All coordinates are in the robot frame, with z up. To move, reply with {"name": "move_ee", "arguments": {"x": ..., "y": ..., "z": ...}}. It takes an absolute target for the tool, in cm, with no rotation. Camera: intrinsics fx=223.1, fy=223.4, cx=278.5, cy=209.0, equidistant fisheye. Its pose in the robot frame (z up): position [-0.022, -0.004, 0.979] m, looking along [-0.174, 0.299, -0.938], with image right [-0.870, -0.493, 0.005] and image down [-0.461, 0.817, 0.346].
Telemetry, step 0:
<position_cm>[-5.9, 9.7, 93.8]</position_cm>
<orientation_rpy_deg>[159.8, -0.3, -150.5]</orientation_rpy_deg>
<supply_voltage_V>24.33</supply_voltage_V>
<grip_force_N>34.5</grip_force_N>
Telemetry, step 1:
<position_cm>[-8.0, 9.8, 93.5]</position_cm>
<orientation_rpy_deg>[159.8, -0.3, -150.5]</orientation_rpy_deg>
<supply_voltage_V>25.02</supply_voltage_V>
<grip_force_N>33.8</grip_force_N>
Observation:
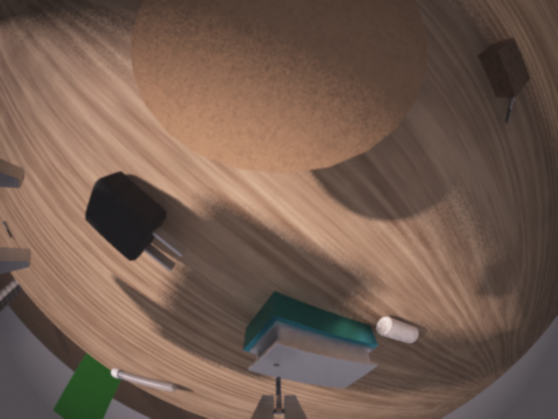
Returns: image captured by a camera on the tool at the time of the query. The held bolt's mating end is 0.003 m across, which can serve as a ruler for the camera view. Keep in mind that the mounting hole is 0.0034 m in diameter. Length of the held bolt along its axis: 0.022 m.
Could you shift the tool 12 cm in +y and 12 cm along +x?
{"name": "move_ee", "arguments": {"x": 4.0, "y": 21.8, "z": 93.5}}
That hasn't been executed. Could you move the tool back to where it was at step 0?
{"name": "move_ee", "arguments": {"x": -5.9, "y": 9.7, "z": 93.8}}
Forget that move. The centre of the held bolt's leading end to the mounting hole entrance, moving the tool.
{"name": "move_ee", "arguments": {"x": -7.8, "y": 9.6, "z": 92.8}}
